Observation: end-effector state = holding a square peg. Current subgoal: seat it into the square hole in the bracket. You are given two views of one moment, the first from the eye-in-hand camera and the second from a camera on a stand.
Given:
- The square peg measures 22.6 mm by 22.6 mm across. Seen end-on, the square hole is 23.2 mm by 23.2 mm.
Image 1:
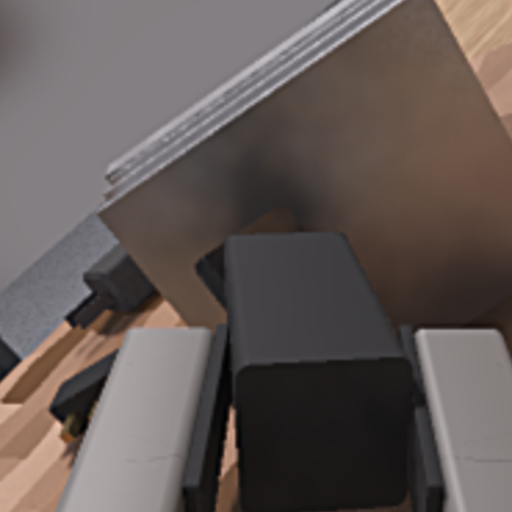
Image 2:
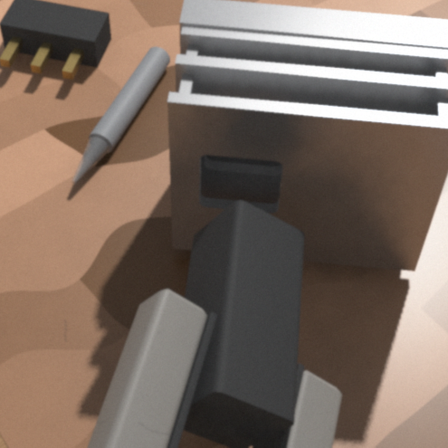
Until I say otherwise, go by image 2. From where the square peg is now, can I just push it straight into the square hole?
Not yet. Roll the square peg 33.2° counterclockwise, as seen from its rear end. Move the square peg 3.9 mm left and 2.3 mm away from the camera. Then slide it straight in.
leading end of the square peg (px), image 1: (287, 292)
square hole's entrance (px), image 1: (268, 277)
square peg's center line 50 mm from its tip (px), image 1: (320, 423)
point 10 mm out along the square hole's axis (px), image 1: (272, 294)
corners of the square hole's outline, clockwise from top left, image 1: (189, 265), (283, 201), (345, 289), (254, 349)
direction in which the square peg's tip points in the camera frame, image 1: [-0.13, -0.40, 0.91]
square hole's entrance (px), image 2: (239, 185)
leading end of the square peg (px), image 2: (248, 235)
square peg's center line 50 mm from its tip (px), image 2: (230, 405)
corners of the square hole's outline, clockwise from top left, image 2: (199, 154), (283, 161), (277, 214), (199, 206)
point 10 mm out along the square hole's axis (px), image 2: (236, 212)
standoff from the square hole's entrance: 19.3 mm
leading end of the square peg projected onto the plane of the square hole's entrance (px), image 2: (254, 181)
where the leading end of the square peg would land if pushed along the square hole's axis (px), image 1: (278, 258)
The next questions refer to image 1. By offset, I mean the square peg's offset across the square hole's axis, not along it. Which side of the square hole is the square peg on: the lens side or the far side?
the lens side
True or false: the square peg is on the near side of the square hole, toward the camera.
True
